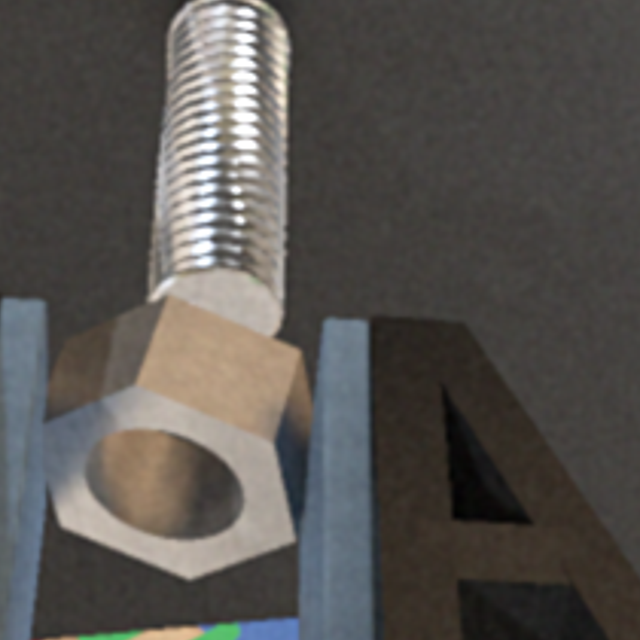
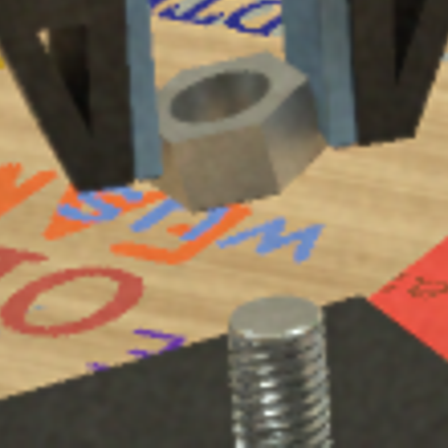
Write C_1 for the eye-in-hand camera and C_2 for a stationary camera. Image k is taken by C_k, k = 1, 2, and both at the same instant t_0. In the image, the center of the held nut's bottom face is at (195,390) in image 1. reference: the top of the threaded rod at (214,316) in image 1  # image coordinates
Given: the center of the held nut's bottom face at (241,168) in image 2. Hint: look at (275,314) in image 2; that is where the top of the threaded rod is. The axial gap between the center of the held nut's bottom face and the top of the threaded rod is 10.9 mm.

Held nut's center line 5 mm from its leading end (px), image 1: (172,459)
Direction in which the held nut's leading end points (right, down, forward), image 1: [0.19, -0.67, 0.72]
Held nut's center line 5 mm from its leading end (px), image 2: (225,115)
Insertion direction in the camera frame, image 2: [0.02, 0.96, 0.30]
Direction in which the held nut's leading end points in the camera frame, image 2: [0.20, 0.91, 0.36]
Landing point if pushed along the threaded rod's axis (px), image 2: (249,289)
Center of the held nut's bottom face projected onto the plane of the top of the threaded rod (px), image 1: (204,248)
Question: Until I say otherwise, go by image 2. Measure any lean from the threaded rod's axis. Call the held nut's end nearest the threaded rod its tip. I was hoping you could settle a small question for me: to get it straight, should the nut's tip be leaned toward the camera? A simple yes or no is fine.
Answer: Yes
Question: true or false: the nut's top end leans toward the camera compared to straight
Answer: true
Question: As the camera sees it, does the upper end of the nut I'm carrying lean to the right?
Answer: No
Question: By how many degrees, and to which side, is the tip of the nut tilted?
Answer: 11° to the right
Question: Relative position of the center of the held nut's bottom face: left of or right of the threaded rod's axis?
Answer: Left
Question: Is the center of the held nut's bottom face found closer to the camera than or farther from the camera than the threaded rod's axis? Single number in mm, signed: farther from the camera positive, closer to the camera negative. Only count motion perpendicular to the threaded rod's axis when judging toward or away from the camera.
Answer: +5
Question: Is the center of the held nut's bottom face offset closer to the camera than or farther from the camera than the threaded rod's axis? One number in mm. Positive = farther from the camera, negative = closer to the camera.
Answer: +5
